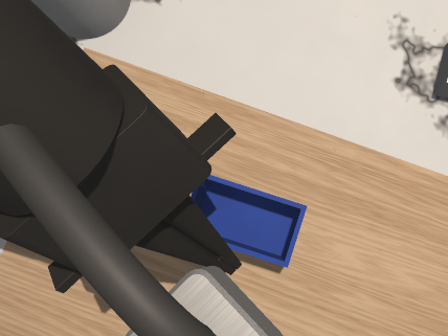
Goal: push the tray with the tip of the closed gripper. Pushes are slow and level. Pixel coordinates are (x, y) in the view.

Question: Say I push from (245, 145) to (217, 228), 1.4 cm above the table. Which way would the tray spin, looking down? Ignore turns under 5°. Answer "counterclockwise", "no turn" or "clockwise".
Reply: counterclockwise
